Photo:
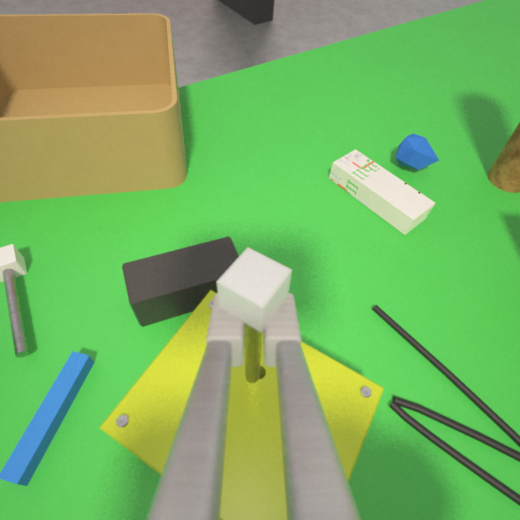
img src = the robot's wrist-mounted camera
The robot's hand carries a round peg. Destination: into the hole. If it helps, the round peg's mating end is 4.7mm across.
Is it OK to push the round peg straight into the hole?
Not yet. Swing the round peg's upper end 2.1° right and 2.6° to the near side, pivoting on its lower end. Move the round peg 2.2 mm right and 5.1 mm to the far side. Then push it straight in.
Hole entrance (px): (259, 372)
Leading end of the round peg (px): (252, 376)
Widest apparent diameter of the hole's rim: 14 px
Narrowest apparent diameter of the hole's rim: 13 px
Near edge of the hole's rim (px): (258, 379)
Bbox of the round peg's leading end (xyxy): [245, 369, 259, 383]
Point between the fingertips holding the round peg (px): (253, 306)
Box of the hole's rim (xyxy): [252, 365, 265, 379]
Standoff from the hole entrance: 9.8 mm
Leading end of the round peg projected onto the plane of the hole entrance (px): (251, 385)
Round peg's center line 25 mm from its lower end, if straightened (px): (255, 347)
